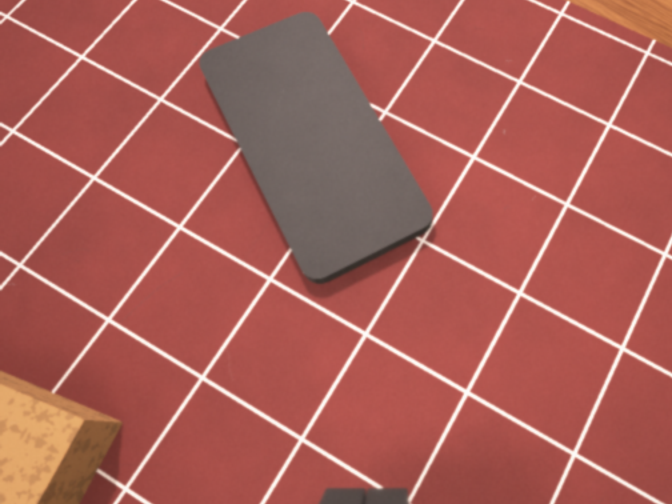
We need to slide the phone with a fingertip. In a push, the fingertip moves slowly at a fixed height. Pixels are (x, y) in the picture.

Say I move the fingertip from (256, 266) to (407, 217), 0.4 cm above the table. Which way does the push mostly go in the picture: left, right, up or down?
right

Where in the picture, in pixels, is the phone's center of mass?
(312, 138)

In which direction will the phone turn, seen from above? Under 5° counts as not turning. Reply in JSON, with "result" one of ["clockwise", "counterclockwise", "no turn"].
{"result": "counterclockwise"}
